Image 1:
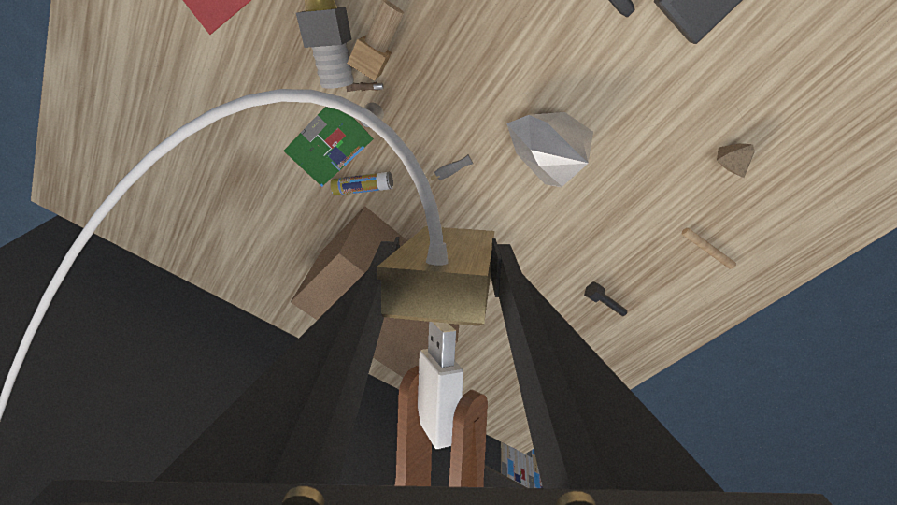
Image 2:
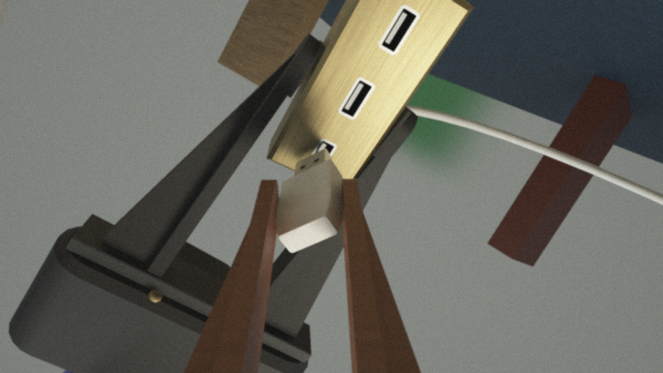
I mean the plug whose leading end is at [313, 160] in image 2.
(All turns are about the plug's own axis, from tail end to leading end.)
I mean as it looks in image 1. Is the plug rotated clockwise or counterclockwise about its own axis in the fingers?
Clockwise
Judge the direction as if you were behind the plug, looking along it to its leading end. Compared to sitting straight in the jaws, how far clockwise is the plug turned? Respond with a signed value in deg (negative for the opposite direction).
-29
